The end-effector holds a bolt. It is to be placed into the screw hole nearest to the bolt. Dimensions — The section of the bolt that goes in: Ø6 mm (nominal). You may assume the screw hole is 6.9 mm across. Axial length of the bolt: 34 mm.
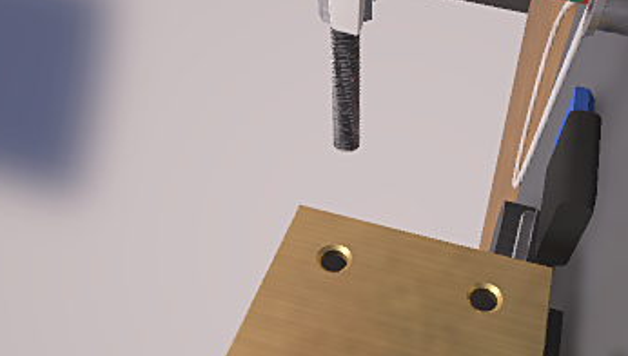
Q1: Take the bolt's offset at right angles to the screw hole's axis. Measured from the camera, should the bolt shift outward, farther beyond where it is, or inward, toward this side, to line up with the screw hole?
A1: Inward
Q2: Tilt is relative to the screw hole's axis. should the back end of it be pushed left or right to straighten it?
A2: right
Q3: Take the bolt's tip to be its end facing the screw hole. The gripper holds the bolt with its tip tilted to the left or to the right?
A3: The tip is tilted to the right.
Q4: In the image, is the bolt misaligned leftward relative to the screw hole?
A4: No
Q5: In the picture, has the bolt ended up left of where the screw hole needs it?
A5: No
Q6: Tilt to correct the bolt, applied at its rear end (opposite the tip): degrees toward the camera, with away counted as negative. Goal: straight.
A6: 12°
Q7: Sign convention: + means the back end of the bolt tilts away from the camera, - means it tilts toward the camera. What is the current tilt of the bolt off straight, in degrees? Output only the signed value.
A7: +12
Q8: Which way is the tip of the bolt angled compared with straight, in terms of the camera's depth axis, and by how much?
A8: Toward the camera, 12°
